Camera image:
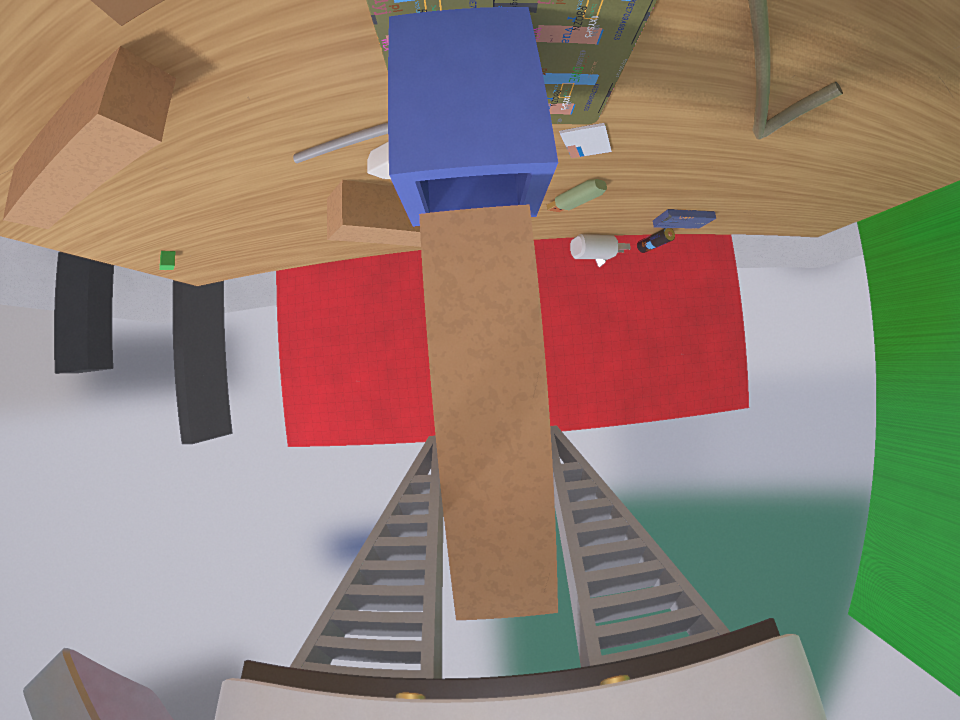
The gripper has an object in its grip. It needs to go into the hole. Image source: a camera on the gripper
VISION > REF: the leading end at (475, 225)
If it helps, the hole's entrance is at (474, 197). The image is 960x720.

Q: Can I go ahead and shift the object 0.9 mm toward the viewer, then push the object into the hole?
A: Not yet. That move goes the wrong way. Shift the object 0.9 mm away from the viewer. Then push it straight in.
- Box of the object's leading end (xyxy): [419, 204, 529, 243]
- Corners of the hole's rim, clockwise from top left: (419, 182), (529, 174), (518, 211), (430, 218)
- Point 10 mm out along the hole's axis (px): (477, 227)
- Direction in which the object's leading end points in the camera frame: [-0.08, -1.00, 0.01]
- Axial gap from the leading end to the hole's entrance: 9.5 mm
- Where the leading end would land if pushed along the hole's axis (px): (473, 196)
